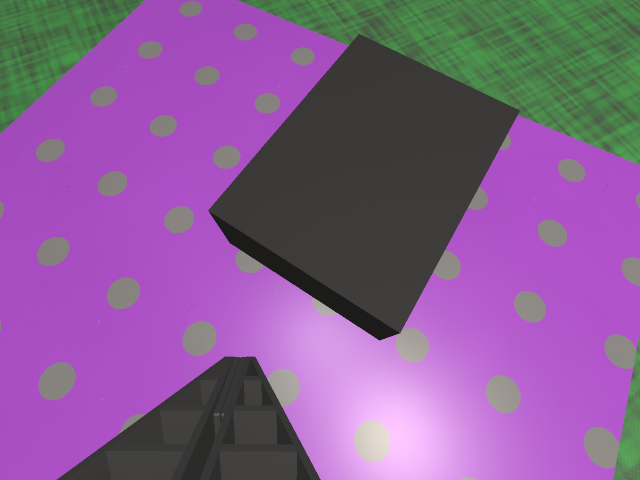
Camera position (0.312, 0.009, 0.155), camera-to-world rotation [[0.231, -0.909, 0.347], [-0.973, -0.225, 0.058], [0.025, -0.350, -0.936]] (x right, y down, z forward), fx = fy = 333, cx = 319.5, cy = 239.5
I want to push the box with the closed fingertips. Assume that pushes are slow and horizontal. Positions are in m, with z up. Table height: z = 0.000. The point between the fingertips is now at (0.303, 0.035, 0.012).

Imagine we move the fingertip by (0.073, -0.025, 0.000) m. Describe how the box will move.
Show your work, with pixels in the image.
The push goes from (240, 371) to (340, 221).
In the image, it goes mostly up.
The center of mass is at (368, 179). Projected to the push's height, it's at (366, 186).
The push's line passes through the center of mass.
Pushing up, through the center of mass, slides it with almost no turn.
Answer: It slides along with almost no turn.
